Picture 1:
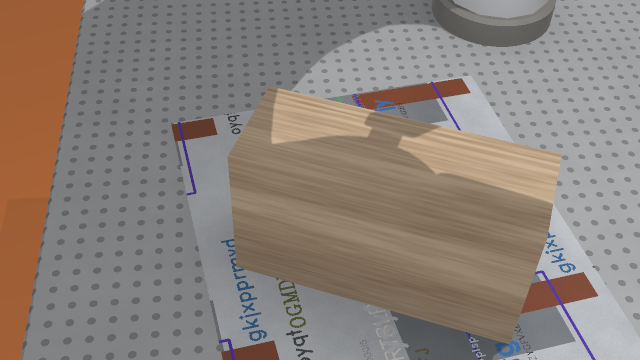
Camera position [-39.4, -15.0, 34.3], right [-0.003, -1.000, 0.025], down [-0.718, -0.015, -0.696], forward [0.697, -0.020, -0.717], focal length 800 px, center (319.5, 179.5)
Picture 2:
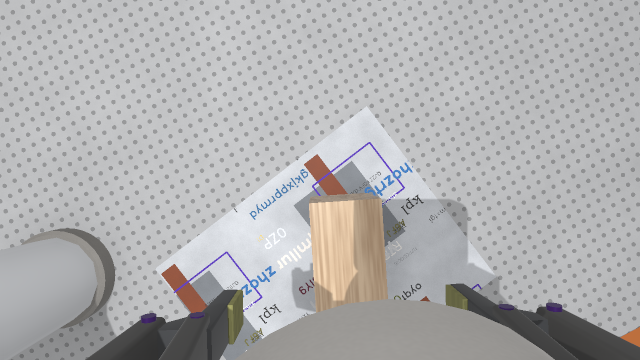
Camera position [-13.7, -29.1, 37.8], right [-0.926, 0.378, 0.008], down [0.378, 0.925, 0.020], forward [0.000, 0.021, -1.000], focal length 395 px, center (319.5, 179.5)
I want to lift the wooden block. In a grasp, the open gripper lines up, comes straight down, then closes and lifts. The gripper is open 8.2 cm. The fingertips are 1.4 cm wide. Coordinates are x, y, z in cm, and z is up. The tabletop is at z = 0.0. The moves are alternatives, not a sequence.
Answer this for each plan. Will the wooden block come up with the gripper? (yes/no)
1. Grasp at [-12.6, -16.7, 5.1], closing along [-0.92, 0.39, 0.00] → yes
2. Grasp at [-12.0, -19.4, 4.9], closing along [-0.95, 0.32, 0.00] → yes
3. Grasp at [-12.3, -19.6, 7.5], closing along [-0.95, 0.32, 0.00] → yes
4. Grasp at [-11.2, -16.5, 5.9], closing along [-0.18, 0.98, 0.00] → no
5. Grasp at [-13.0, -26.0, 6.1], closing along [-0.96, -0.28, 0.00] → no
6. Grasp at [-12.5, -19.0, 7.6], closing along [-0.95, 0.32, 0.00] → yes
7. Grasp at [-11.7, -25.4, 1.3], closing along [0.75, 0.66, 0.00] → no
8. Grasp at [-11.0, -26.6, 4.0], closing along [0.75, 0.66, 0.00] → no
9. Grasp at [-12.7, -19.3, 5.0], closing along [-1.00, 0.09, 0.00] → yes
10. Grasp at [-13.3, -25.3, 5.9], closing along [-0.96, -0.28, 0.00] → no
